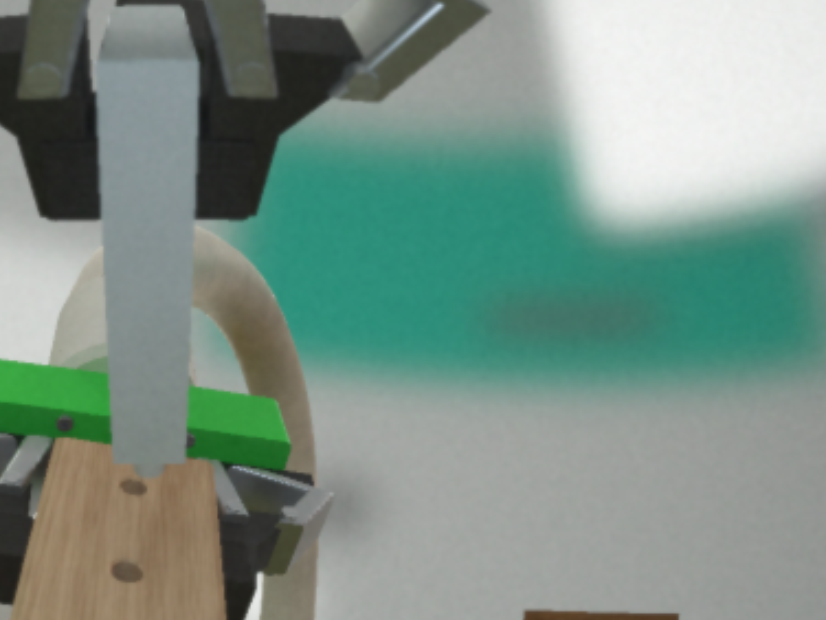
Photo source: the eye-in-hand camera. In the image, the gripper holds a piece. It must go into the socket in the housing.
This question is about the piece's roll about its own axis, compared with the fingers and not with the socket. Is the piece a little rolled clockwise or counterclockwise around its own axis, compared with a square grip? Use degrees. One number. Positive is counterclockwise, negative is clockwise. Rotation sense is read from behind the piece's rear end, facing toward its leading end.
0

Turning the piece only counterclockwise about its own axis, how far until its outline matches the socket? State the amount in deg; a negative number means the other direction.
-3

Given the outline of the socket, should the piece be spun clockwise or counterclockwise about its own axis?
clockwise

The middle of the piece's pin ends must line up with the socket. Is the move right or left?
right

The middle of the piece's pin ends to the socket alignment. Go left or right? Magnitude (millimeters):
right, 1 mm

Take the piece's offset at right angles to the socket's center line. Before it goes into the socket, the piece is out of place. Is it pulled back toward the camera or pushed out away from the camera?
Pushed out

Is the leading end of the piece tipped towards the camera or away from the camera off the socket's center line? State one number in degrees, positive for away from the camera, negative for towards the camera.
+13

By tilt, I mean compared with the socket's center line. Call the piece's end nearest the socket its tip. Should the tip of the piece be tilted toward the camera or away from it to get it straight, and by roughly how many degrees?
Toward the camera, 13°

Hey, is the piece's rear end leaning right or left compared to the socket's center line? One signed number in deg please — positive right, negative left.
-9

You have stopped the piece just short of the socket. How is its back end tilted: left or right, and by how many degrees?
Left, 9°

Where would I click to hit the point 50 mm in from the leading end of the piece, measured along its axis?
(147, 181)

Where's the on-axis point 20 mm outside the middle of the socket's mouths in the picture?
(147, 446)

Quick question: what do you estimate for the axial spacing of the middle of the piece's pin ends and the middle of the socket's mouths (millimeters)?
25 mm

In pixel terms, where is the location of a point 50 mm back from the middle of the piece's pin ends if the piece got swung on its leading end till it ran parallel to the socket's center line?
(200, 170)

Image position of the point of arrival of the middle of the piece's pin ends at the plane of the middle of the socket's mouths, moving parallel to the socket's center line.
(128, 516)
